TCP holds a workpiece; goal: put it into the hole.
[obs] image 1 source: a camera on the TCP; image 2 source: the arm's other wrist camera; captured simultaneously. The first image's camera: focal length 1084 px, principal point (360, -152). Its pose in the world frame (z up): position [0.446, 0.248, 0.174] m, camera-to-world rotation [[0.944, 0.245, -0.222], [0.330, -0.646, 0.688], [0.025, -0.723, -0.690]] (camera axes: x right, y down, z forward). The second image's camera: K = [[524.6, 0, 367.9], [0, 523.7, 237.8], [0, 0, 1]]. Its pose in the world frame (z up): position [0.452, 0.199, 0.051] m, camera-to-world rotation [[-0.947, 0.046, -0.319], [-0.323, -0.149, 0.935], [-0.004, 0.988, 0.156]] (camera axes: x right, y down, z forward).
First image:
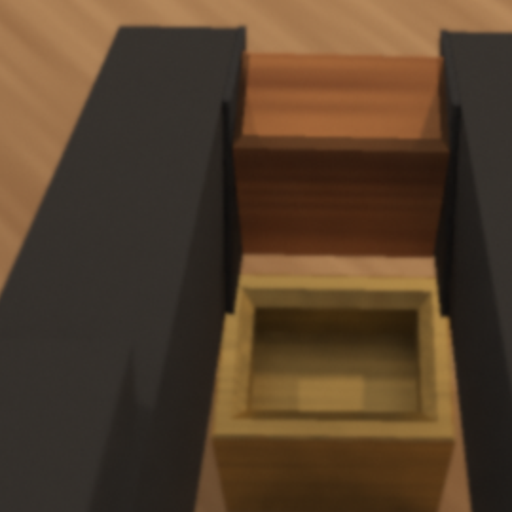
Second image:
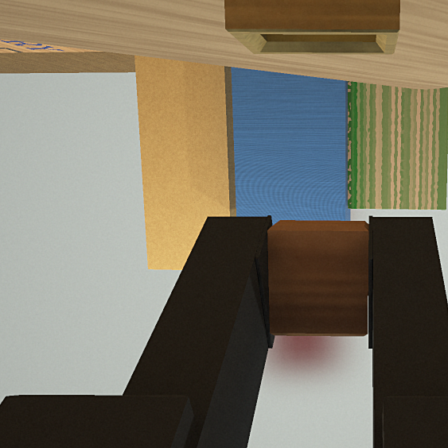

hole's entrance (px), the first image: (335, 352)
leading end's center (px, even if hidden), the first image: (338, 213)
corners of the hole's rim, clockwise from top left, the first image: (253, 301), (419, 303), (422, 406), (245, 404)
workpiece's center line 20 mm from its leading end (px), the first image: (342, 109)
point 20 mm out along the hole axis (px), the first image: (337, 282)
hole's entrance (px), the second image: (318, 44)
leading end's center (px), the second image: (320, 223)
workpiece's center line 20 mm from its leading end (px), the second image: (321, 317)
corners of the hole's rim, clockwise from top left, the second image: (253, 36), (376, 37), (375, 51), (267, 50)
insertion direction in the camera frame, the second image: [0.00, -0.99, -0.16]
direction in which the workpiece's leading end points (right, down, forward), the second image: [0.01, -0.99, -0.16]
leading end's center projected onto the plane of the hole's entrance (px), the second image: (318, 45)
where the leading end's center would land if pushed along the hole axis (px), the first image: (335, 344)
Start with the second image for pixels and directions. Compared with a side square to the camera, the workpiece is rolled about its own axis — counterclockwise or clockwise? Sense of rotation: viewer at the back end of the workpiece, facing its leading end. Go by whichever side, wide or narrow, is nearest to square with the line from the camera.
counterclockwise
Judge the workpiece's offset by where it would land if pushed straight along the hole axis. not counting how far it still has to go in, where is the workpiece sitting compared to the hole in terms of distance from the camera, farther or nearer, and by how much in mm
farther, 1 mm
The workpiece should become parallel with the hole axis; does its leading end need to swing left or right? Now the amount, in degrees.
0°
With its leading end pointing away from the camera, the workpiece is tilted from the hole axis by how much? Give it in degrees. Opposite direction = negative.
0
